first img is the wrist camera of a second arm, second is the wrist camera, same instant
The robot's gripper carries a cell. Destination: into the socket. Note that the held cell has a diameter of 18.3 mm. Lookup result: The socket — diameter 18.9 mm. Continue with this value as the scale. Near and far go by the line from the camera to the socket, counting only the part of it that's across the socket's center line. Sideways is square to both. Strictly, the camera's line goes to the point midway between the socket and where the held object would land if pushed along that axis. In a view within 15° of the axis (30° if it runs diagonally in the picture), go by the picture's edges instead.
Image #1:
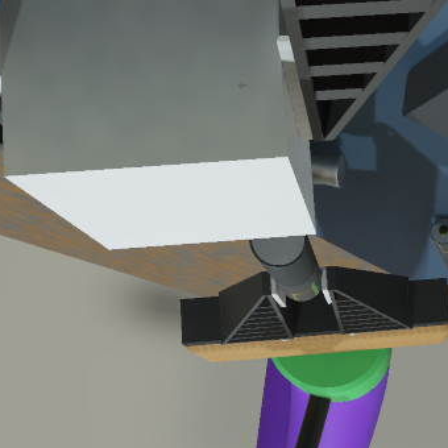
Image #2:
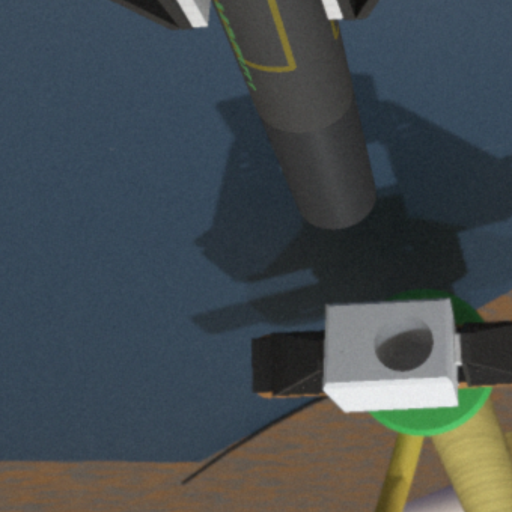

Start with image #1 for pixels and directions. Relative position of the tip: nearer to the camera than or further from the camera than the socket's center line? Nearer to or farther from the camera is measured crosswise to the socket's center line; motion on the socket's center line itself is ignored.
further
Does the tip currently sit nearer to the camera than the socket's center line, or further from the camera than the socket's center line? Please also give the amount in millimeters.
further, 8 mm
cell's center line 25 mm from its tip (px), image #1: [288, 257]
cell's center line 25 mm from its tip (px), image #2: [312, 121]
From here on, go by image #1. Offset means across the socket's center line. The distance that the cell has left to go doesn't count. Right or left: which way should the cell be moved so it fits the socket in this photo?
left
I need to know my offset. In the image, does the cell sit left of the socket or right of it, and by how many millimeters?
Right of it, 11 mm
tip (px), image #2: [336, 196]
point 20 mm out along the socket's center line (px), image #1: [214, 219]
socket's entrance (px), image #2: [403, 342]
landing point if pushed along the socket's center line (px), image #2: [385, 307]
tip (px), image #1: [278, 239]
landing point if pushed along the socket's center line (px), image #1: [211, 120]
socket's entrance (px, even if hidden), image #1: [184, 181]
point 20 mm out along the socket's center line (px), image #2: [394, 321]
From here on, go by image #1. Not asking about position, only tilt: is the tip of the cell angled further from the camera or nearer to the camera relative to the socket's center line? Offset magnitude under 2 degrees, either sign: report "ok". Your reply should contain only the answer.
nearer
